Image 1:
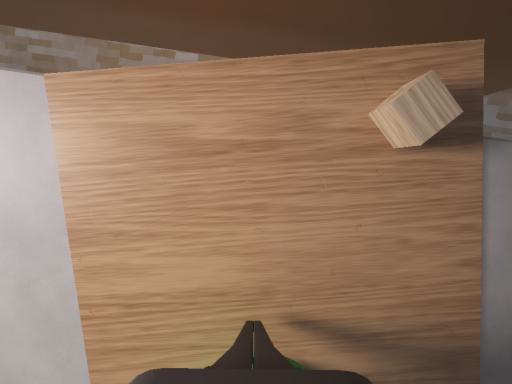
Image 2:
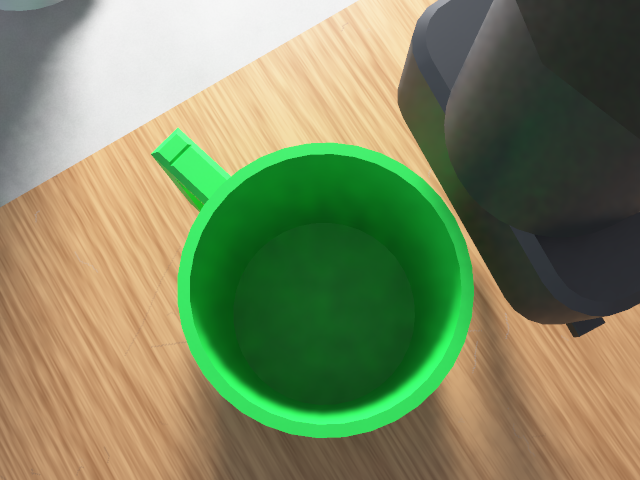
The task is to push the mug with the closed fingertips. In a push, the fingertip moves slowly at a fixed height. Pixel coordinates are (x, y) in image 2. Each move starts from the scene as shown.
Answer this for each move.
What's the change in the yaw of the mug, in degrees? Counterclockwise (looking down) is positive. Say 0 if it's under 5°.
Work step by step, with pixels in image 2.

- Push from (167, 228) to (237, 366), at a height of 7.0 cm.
Center of mass: (312, 291)
Looking along the push, its line passes 3.3 cm right of the center of mass.
Pushing on the right turns it counterclockwise.
Answer: 27

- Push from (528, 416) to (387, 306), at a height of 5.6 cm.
Center of mass: (312, 291)
Looking along the push, its line passes 1.1 cm right of the center of mass.
Pushing on the right turns it counterclockwise.
Answer: 14
